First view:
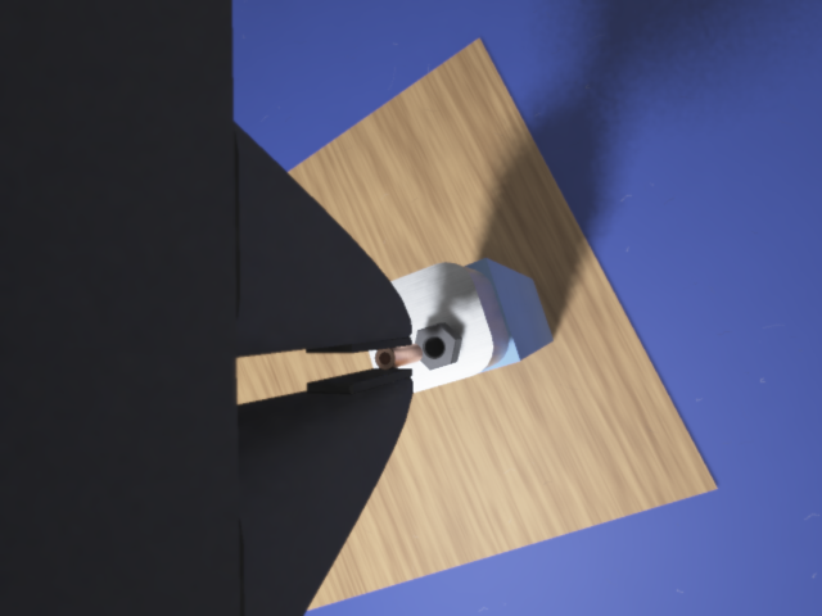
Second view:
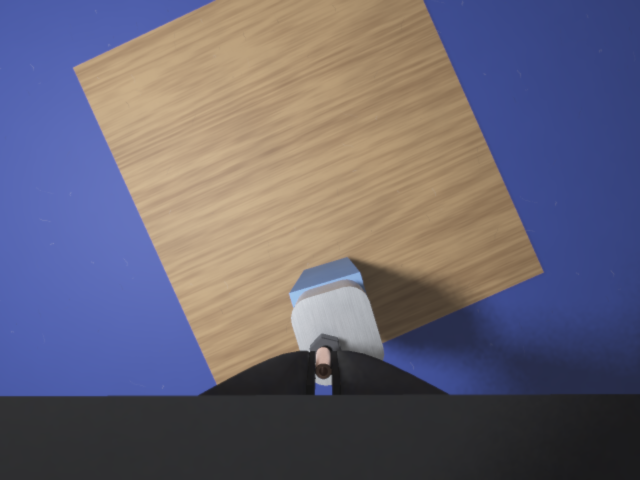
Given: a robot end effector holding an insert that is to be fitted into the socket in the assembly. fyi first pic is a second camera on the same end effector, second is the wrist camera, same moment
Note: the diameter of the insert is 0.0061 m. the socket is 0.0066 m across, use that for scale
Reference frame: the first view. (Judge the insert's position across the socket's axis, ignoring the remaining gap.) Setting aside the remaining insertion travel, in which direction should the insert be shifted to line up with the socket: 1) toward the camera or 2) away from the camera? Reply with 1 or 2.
1
